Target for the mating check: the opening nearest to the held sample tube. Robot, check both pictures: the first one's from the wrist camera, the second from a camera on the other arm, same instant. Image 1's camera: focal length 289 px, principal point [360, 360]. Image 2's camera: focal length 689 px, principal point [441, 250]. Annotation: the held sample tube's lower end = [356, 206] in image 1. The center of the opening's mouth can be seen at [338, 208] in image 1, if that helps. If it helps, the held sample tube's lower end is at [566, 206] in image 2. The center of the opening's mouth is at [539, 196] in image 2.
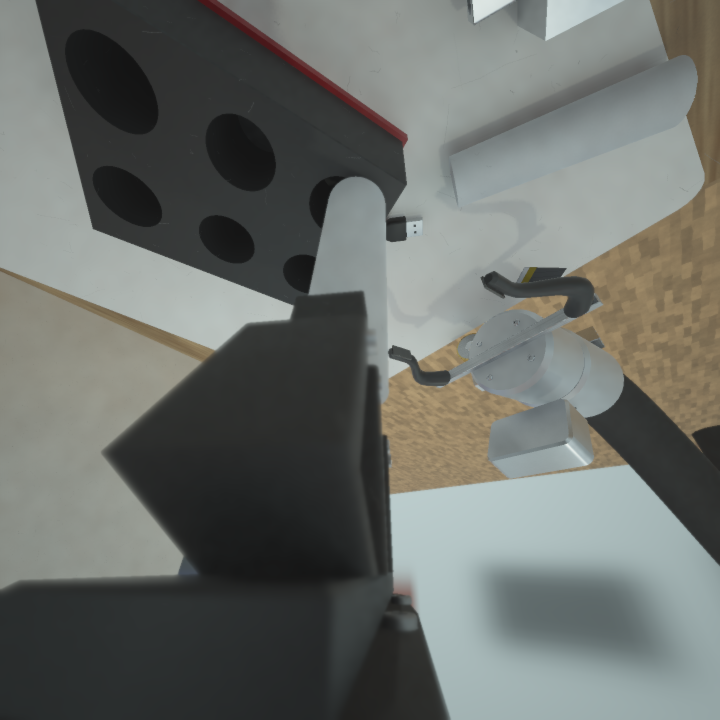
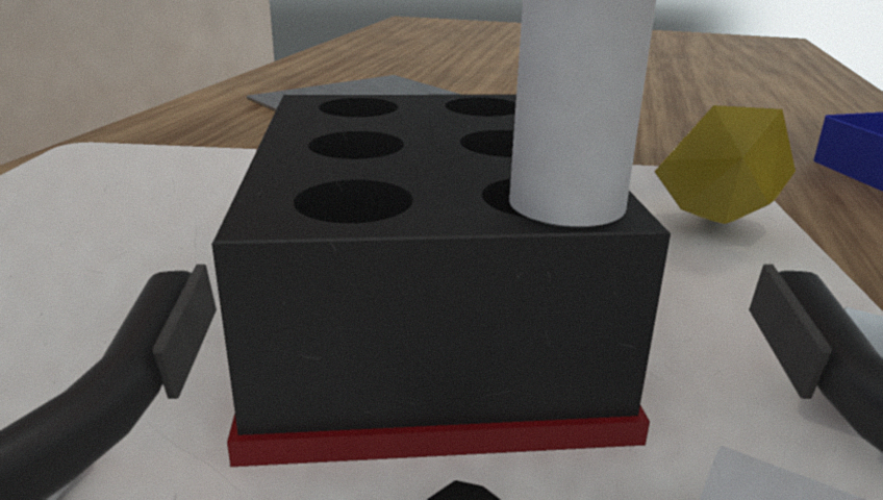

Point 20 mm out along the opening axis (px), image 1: [335, 230]
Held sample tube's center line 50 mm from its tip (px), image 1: [350, 269]
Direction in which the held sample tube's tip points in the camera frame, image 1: [0.04, -0.82, 0.58]
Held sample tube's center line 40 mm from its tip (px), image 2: [584, 42]
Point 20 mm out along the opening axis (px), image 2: [545, 121]
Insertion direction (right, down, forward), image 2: [-0.02, 0.90, 0.43]
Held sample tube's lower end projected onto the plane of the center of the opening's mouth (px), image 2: [566, 207]
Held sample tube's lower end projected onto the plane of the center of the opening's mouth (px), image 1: [356, 206]
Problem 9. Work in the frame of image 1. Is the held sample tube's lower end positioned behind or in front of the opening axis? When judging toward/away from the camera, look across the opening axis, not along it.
In front
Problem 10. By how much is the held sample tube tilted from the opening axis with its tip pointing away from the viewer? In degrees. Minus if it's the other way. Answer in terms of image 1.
0.0
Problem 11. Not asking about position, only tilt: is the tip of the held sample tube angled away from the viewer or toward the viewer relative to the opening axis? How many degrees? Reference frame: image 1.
0.0°
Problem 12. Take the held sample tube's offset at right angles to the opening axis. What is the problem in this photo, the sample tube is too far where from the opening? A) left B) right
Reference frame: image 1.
B
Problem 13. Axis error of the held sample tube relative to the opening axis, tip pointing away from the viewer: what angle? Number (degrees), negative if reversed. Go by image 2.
0.0
